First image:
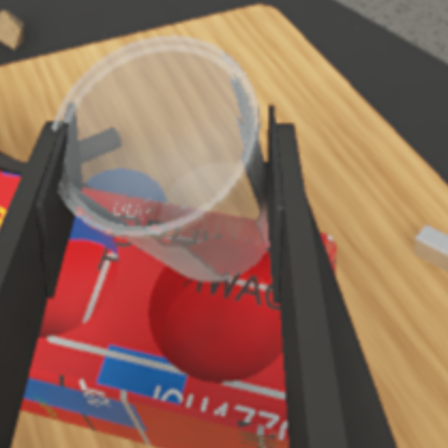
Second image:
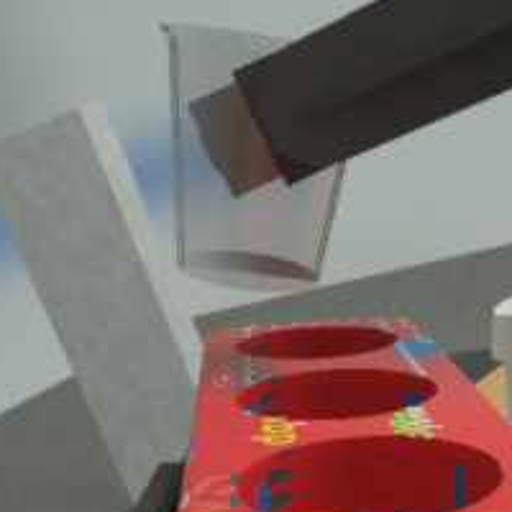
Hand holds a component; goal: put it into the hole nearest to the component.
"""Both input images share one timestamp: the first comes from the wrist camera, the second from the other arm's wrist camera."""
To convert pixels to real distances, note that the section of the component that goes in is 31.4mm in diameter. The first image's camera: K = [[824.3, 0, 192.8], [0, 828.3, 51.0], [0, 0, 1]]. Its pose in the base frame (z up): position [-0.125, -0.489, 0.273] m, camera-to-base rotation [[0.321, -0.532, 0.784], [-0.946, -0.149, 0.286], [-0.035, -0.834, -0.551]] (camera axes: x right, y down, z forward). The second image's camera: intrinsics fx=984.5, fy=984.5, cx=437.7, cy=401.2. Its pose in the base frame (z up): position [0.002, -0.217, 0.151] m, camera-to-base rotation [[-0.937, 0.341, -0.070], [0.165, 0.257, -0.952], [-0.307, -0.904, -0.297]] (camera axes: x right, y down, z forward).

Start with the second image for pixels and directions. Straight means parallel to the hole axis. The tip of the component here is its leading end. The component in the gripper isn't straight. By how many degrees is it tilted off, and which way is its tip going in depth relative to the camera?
7°, tip away from the camera
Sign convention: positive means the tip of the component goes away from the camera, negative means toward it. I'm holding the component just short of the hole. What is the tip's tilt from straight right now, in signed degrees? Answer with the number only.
7
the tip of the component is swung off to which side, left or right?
left
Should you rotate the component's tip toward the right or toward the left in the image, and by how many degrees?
Toward the right, 10°
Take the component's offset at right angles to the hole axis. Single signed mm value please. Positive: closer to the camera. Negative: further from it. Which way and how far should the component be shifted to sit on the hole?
-4.1
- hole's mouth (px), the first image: [222, 306]
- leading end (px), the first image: [215, 218]
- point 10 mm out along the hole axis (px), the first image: [218, 289]
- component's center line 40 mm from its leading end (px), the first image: [165, 149]
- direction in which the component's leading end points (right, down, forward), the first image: [0.29, 0.52, 0.80]
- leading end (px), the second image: [249, 271]
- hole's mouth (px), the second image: [317, 341]
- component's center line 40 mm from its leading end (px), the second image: [266, 87]
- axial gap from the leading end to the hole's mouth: 17.6 mm
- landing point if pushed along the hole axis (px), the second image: [255, 348]
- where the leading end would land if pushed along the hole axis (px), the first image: [222, 252]
